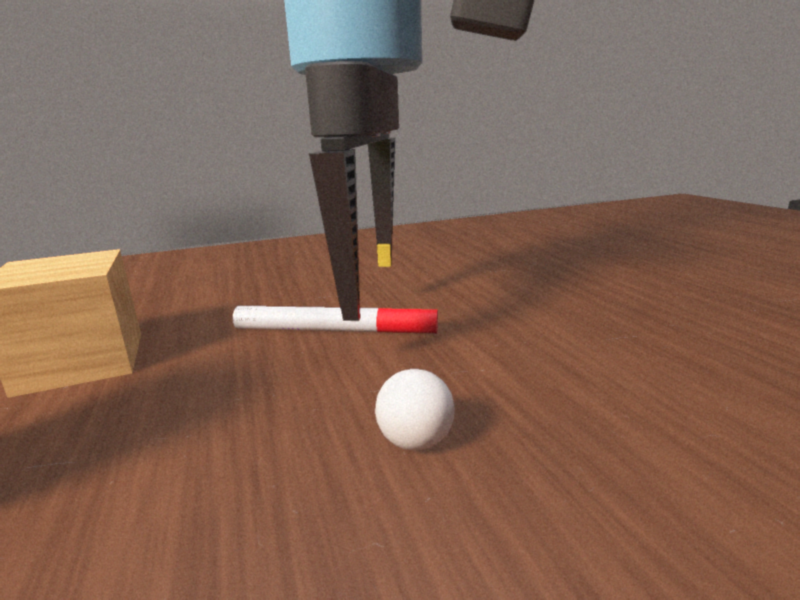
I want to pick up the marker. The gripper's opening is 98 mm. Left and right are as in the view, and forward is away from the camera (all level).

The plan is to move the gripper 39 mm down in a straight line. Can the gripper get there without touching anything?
No.
